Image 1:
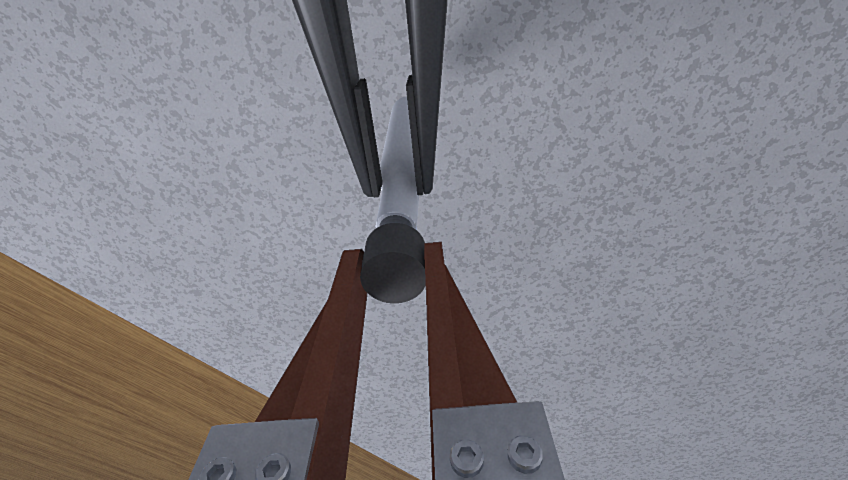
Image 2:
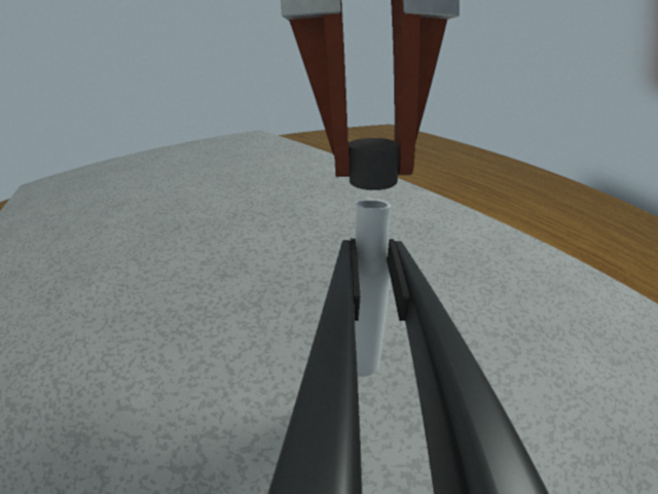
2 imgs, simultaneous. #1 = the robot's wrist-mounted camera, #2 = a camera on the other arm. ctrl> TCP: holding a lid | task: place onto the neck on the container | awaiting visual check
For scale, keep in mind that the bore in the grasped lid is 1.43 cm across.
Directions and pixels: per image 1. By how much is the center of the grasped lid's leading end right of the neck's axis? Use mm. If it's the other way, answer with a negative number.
1
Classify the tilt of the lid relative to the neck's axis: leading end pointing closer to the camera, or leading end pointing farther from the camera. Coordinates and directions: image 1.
Farther
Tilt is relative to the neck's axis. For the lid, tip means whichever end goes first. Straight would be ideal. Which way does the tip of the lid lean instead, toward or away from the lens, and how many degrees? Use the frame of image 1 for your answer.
Away from the lens, 8°
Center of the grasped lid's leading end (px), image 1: (395, 247)
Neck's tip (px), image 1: (396, 228)
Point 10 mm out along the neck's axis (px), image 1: (393, 251)
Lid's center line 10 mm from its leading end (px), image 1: (394, 269)
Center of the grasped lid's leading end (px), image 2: (373, 181)
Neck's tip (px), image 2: (373, 203)
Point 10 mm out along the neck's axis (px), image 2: (375, 177)
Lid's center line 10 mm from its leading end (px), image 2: (373, 154)
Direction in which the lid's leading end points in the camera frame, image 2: [0.05, 0.85, 0.53]
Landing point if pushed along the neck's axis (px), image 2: (372, 203)
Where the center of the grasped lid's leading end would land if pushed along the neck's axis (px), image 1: (397, 229)
